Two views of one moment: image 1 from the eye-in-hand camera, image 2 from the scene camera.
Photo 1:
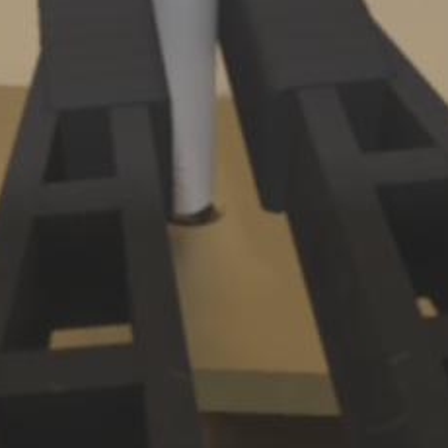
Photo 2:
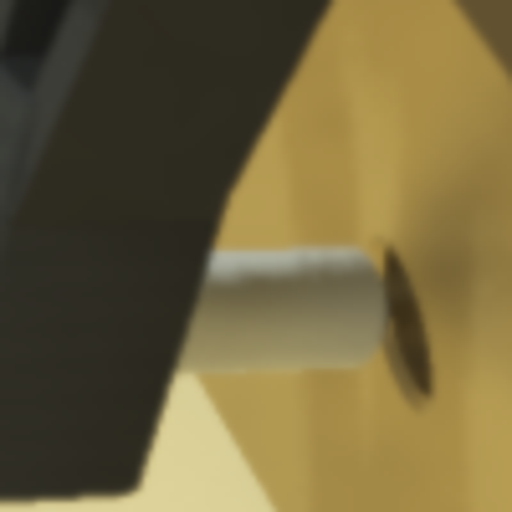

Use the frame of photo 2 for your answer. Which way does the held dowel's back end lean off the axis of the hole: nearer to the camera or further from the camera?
nearer

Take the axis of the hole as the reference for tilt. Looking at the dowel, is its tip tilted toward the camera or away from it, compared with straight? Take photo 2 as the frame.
away

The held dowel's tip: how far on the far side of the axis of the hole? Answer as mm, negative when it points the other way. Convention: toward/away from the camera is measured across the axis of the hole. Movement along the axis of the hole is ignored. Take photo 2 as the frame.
-1.6

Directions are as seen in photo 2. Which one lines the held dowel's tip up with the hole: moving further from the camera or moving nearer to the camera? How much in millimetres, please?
1.6 mm further

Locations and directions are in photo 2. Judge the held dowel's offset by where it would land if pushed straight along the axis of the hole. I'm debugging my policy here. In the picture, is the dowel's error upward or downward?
Upward

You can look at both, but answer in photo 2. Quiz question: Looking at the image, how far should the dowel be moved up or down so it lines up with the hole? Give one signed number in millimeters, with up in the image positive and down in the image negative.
-1.6 mm
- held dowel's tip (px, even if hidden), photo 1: (182, 194)
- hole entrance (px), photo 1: (179, 203)
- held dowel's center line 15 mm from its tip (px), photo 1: (181, 104)
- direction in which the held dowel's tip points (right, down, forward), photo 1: [0.10, 0.74, 0.67]
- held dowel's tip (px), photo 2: (363, 307)
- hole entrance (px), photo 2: (399, 323)
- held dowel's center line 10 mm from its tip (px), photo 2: (228, 312)
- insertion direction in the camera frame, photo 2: [0.95, -0.22, 0.24]
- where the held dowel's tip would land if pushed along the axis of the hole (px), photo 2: (398, 297)
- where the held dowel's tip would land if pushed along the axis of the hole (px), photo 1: (180, 212)
